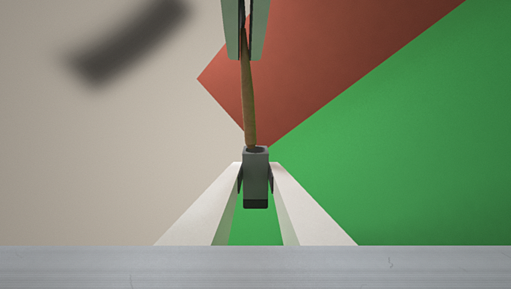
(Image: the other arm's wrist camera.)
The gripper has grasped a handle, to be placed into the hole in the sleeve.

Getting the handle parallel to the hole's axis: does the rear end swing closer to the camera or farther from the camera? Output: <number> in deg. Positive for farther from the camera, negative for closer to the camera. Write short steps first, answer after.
If it were straight, the handle would be seen about 76° from end-on
It's seen about 76° from end-on
Its rear end leans 76 - 76 = 0°
Answer: 0

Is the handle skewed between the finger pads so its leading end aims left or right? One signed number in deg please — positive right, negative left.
4

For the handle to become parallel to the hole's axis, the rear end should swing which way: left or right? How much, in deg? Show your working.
Leading end at (251, 147)
50 mm back along its center line: (246, 80)
If it were straight, that would be at (250, 80)
The difference has a component of 4.3 px left
At about 1.38 px/mm, that's 4.3 / 1.38 = 3.1 mm
Its rear end leans asin(3.1 / 50) = 4° that way, so its leading end points right
Answer: right, 4°
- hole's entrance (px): (255, 149)
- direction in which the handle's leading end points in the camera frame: [0.06, 0.97, 0.23]
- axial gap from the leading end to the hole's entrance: 1.6 mm
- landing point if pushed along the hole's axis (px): (251, 149)
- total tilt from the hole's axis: 4°
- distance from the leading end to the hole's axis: 3.5 mm
